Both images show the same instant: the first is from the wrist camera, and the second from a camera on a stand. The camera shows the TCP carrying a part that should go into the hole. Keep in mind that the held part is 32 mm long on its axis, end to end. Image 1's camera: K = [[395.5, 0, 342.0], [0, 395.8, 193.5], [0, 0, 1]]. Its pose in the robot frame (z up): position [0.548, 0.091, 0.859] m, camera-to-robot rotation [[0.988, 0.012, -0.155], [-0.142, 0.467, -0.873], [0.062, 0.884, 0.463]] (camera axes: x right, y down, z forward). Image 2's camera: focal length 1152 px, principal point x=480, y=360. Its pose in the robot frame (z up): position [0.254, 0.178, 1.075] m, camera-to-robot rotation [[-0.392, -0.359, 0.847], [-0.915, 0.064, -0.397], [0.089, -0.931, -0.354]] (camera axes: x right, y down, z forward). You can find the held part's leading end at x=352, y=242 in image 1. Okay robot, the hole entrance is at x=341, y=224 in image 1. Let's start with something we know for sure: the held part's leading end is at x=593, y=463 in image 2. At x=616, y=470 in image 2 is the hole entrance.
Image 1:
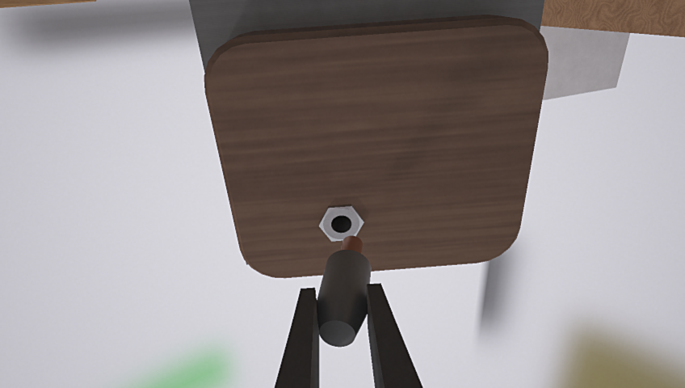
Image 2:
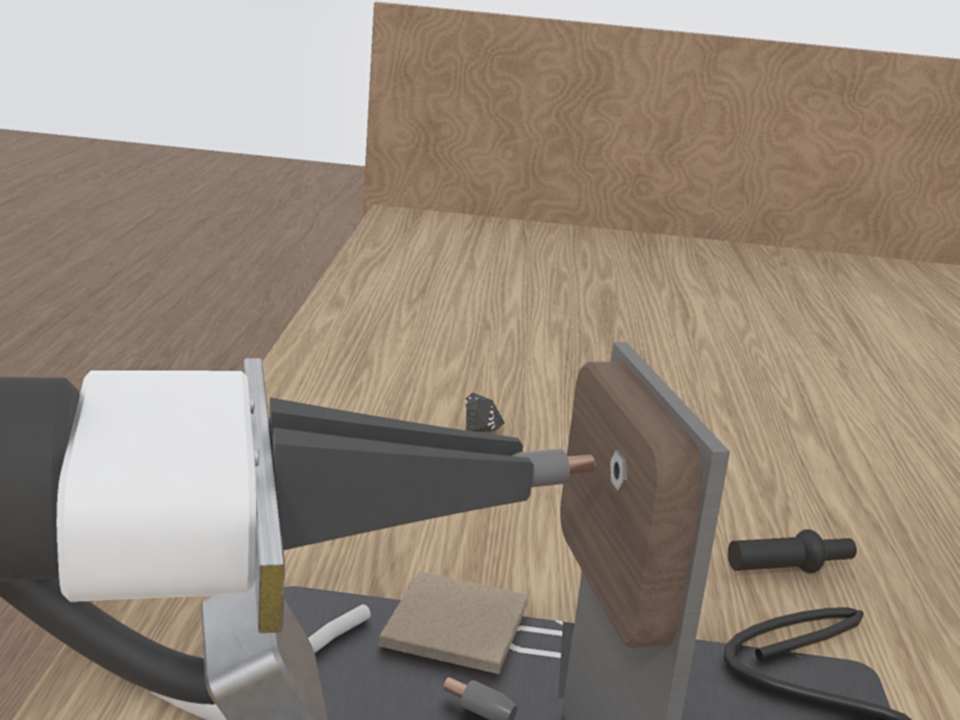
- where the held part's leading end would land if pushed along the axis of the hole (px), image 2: x=614, y=462
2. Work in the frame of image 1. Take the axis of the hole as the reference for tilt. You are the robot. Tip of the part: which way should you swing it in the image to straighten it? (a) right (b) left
b
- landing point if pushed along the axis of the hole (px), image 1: x=350, y=228
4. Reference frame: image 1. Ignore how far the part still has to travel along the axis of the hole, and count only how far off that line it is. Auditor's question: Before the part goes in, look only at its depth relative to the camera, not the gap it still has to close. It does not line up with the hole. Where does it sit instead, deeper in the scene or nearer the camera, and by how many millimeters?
Deeper in the scene, 1.6 mm
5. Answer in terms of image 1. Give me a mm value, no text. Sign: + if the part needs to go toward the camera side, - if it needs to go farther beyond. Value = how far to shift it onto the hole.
1.6
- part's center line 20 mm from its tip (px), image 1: x=344, y=293
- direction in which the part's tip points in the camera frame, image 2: [0.92, -0.06, 0.38]
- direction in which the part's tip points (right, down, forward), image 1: [0.12, -0.46, 0.88]
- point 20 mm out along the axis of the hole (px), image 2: x=555, y=471
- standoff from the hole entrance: 7.2 mm
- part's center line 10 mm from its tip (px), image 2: x=564, y=465
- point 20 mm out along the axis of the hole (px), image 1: x=344, y=268
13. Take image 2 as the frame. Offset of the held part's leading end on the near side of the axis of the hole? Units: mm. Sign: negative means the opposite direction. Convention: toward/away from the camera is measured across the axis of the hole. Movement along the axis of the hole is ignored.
-1.6
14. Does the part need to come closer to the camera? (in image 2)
Yes.
